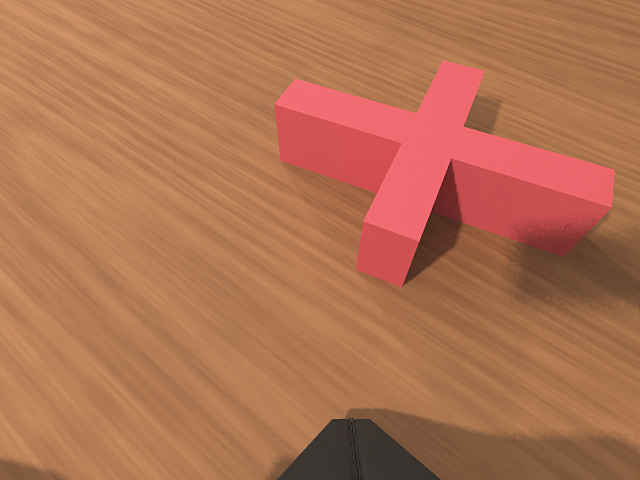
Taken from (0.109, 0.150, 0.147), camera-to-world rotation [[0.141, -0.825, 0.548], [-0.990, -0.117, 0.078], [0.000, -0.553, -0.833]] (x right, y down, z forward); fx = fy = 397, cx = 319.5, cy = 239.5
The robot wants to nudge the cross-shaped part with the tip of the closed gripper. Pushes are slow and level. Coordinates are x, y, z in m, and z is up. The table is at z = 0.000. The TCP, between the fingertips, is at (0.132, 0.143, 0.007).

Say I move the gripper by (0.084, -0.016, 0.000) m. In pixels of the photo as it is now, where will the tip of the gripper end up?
(407, 221)

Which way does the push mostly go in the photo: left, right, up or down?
up

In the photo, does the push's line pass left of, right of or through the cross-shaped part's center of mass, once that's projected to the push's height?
Through it

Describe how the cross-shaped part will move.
It slides along with almost no turn.
